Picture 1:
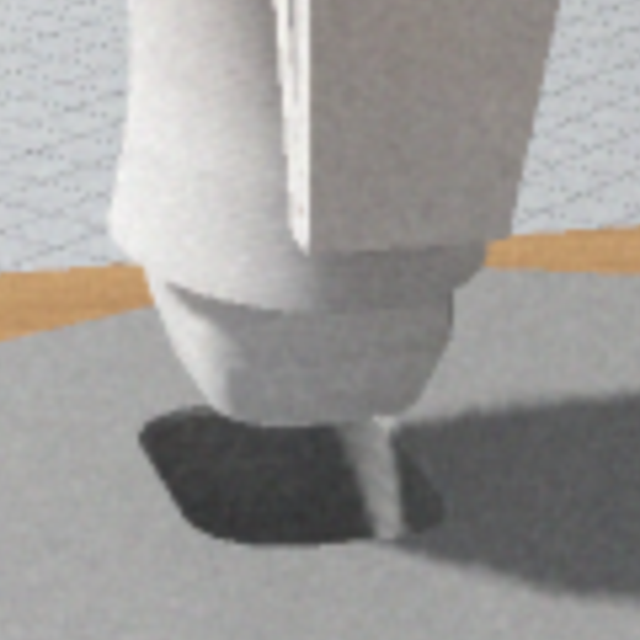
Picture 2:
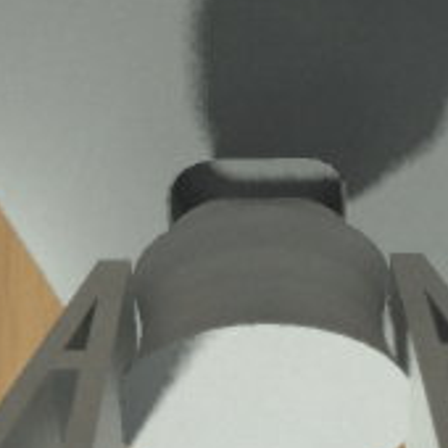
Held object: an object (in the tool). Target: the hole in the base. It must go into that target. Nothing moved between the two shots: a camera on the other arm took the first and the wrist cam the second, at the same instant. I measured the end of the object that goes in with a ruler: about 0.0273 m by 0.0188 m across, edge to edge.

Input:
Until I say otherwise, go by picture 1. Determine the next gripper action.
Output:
It's lined up and straight, so slide it straight in.
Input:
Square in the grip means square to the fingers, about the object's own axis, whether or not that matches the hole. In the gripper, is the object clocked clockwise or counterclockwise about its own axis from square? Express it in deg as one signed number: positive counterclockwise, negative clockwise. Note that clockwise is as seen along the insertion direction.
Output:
0.0
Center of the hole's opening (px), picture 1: (293, 467)
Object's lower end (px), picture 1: (294, 369)
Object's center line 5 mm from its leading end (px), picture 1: (295, 305)
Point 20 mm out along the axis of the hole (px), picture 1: (296, 211)
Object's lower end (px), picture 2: (259, 242)
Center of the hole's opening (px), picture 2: (258, 214)
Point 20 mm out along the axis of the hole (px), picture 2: (260, 290)
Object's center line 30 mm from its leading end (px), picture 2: (262, 376)
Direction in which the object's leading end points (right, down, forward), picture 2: [0.01, -0.45, 0.89]
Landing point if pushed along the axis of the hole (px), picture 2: (258, 214)
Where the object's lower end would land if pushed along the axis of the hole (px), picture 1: (293, 467)
